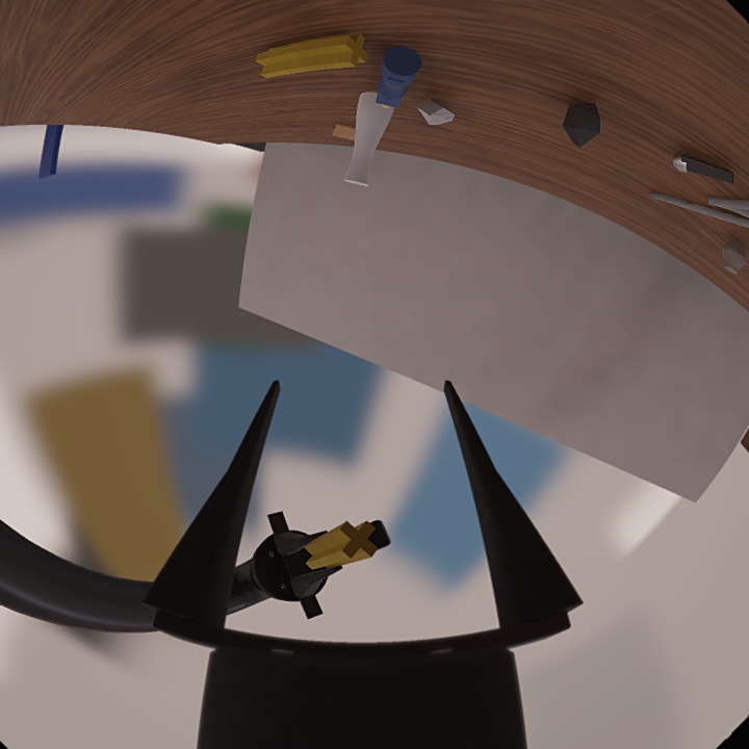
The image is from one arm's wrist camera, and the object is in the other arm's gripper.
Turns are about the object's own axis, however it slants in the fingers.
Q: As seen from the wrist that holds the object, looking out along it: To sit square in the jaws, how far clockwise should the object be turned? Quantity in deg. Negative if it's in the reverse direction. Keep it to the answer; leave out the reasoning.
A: -27

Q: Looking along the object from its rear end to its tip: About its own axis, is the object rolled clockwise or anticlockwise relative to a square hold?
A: clockwise

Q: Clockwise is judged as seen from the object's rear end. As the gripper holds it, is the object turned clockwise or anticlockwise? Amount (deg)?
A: clockwise, 27°
